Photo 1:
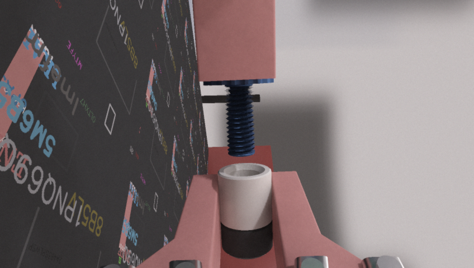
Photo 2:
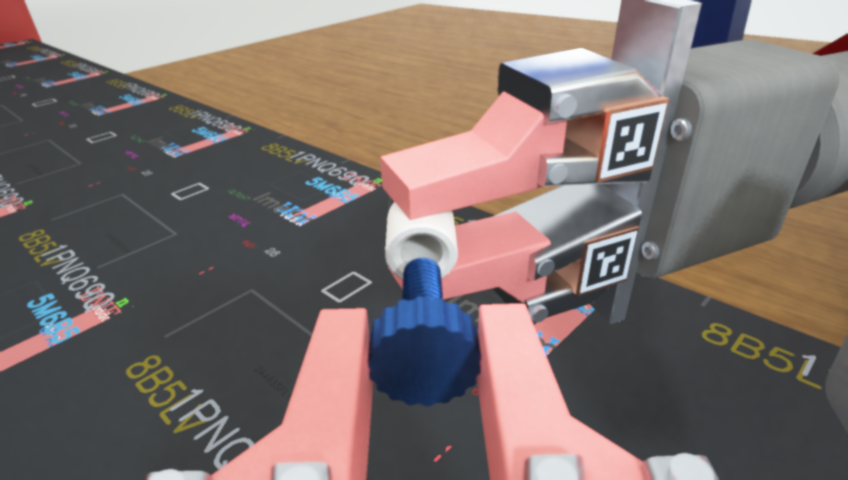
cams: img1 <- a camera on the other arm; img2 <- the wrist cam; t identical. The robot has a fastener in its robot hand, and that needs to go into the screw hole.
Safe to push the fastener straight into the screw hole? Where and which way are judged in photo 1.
Not yet. Move the fastener 0.0006 m to the right. Then guide it straight in.
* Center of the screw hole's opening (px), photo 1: [244, 169]
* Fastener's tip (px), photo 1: [241, 153]
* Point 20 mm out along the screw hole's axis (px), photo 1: [241, 100]
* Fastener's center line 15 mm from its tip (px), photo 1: [239, 100]
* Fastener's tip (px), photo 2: [421, 272]
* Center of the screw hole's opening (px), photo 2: [421, 256]
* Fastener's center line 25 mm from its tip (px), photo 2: [424, 361]
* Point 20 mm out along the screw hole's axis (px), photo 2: [423, 319]
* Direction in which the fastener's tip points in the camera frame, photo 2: [-0.02, -0.56, 0.83]
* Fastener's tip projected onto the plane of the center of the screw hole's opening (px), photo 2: [421, 258]
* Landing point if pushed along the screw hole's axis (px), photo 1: [242, 170]
